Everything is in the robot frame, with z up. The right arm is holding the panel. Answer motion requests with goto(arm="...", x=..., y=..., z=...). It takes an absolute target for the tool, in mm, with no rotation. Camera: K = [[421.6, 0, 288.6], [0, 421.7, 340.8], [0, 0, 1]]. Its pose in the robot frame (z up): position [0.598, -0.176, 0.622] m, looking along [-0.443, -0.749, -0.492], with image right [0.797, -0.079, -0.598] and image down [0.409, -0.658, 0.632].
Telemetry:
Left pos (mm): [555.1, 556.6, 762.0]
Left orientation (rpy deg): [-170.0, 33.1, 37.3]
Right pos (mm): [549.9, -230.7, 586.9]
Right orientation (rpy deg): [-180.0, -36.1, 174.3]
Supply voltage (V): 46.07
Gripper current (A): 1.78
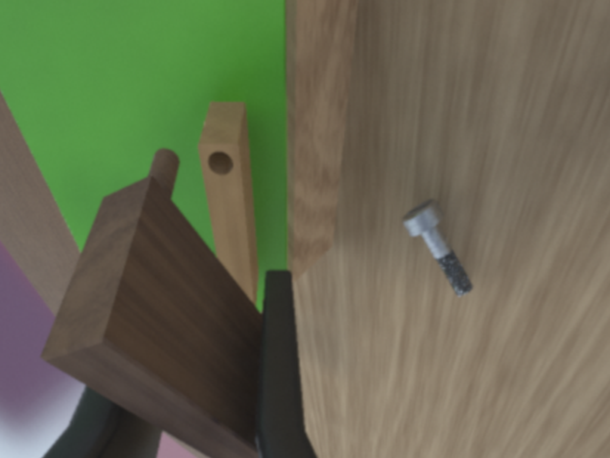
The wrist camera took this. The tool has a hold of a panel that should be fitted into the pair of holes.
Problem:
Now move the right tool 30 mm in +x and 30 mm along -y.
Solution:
goto(arm="right", x=579.9, y=-260.7, z=586.9)

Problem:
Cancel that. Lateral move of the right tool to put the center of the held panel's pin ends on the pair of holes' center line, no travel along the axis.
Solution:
goto(arm="right", x=549.2, y=-236.3, z=587.0)
